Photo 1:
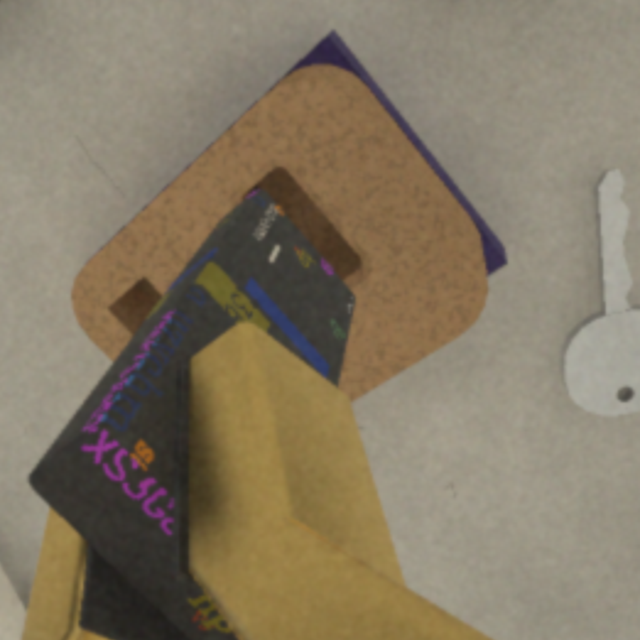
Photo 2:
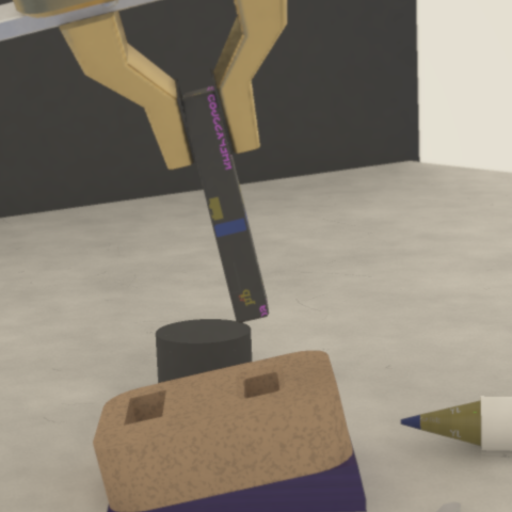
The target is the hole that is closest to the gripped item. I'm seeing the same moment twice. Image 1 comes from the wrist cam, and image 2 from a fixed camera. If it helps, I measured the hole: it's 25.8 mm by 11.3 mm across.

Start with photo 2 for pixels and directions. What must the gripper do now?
Move the gripped item 3.0 mm left and 1.6 mm to the near side. Then slide it straight in.
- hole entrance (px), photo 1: [300, 235]
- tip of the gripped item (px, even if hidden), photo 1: [287, 261]
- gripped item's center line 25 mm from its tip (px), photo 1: [258, 326]
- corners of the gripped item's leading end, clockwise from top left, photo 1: [221, 224], [261, 190], [353, 297], [311, 326]
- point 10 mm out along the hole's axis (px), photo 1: [292, 253]
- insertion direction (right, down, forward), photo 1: [0.26, -0.49, 0.84]
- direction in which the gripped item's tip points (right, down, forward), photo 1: [0.26, -0.49, 0.84]
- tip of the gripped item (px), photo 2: [252, 311]
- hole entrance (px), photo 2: [260, 381]
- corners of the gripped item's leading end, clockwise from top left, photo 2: [238, 305], [265, 299], [267, 316], [239, 323]
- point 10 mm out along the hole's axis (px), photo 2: [252, 351]
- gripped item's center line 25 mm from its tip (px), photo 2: [233, 235]
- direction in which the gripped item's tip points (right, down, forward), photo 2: [0.24, 0.96, 0.14]
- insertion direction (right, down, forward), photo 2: [0.24, 0.96, 0.14]
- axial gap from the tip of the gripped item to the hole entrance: 22.4 mm
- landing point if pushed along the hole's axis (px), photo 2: [268, 377]
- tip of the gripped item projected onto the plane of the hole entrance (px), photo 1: [306, 219]

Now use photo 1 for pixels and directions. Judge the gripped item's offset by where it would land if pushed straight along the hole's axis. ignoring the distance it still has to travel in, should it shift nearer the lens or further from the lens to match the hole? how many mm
further from the lens, 3.4 mm

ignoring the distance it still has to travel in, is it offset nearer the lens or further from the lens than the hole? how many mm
nearer the lens, 3.4 mm
